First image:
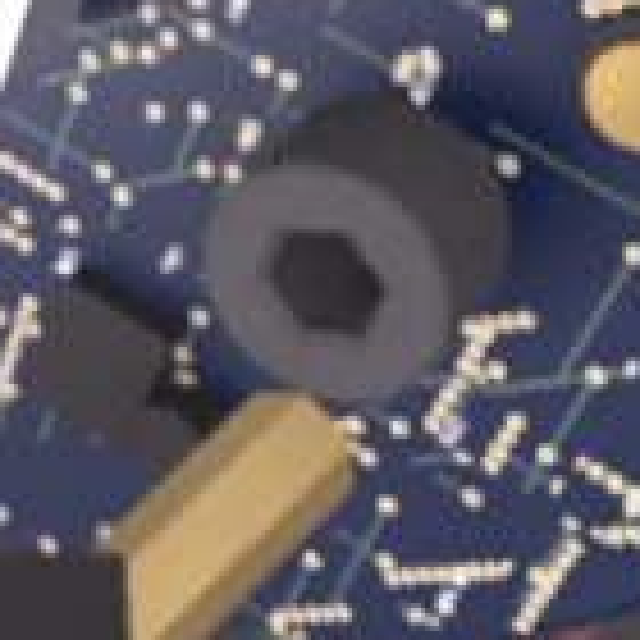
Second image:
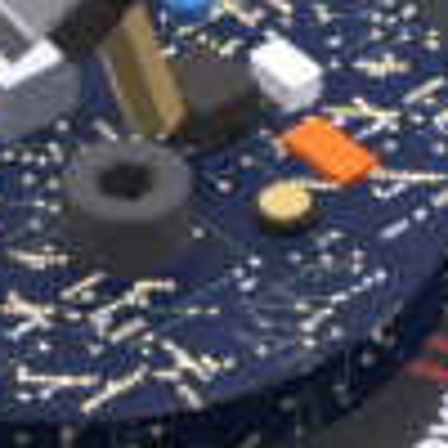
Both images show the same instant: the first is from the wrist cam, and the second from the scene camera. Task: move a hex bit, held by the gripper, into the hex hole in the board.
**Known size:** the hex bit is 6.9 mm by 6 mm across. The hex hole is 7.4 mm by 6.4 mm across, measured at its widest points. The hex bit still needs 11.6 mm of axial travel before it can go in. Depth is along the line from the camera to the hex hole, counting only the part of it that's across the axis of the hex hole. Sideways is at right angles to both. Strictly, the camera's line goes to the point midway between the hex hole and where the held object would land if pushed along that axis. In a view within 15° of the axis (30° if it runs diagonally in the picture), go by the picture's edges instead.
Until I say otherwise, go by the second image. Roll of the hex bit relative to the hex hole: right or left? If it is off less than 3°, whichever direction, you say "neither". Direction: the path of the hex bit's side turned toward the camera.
right

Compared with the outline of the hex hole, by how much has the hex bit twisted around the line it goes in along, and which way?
Anticlockwise, 15°.

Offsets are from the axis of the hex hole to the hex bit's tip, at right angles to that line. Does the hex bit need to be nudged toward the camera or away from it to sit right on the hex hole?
Away from it

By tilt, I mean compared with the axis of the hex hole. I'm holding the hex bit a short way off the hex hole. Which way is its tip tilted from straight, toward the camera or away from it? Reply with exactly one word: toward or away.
away

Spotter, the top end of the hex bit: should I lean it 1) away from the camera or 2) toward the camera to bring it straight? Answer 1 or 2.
1
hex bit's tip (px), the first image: (310, 435)
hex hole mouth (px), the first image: (320, 288)
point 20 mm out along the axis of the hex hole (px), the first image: (151, 479)
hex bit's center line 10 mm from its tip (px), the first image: (187, 554)
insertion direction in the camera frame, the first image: [0.51, -0.52, 0.68]
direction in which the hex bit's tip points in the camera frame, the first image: [0.67, -0.60, 0.45]
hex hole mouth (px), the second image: (126, 177)
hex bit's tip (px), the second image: (157, 120)
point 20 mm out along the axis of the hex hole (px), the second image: (126, 45)
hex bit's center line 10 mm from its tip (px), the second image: (132, 59)
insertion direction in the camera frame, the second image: [-0.05, 0.81, 0.59]
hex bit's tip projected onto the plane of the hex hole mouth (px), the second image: (157, 196)
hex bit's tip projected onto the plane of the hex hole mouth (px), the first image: (399, 326)

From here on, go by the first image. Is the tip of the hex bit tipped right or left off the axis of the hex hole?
right
